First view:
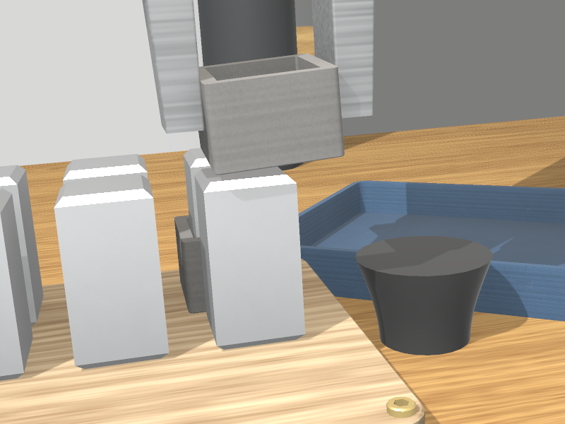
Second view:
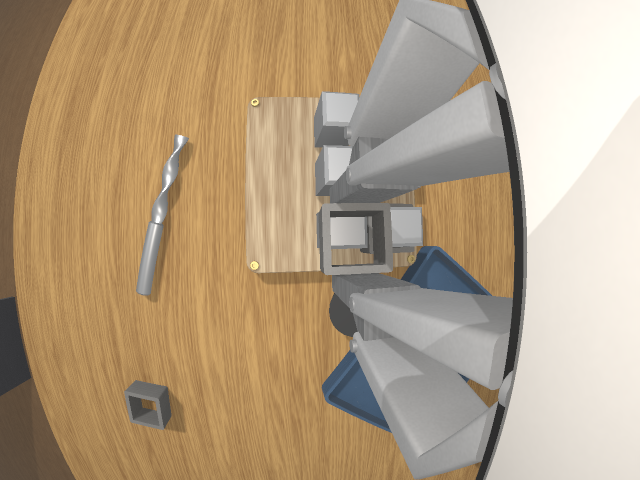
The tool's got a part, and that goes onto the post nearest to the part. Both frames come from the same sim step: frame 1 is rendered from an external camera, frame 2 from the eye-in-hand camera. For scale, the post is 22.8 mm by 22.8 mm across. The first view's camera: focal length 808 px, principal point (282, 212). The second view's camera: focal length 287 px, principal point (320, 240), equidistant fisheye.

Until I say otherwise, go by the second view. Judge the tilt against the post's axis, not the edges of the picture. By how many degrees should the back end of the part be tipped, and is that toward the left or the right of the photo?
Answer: 4°, toward the right.
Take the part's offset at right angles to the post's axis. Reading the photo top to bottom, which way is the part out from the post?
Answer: Toward the bottom
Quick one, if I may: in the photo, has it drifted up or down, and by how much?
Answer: Down, 7.0 mm
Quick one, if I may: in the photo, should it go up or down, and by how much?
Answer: Up, 7.0 mm
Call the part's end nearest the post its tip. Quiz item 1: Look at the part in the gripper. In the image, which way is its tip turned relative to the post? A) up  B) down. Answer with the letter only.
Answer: B
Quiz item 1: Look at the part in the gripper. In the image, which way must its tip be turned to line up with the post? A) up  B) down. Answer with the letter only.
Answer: A
